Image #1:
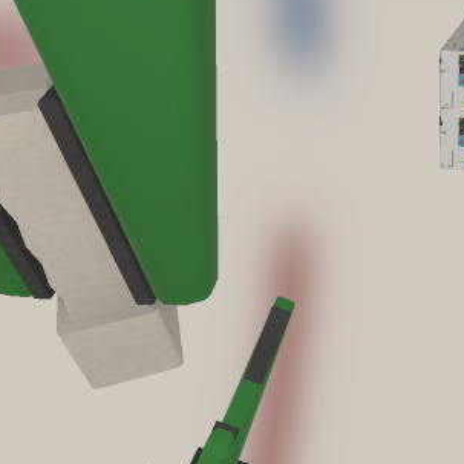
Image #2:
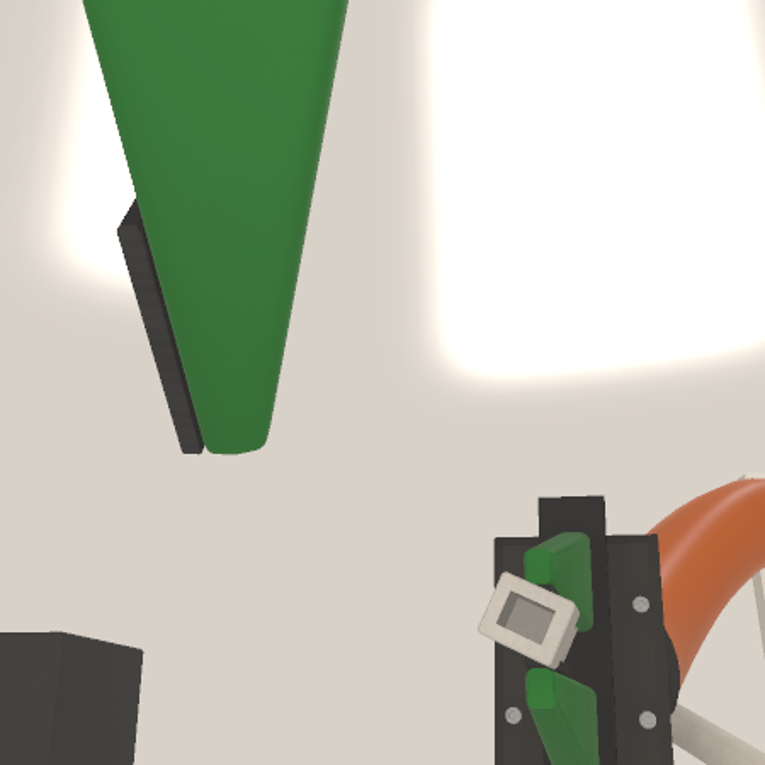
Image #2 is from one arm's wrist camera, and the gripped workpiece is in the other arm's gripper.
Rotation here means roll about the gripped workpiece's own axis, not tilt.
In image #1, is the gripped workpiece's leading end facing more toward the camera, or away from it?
Away

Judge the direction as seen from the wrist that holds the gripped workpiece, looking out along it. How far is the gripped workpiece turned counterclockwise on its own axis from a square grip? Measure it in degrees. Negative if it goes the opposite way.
25
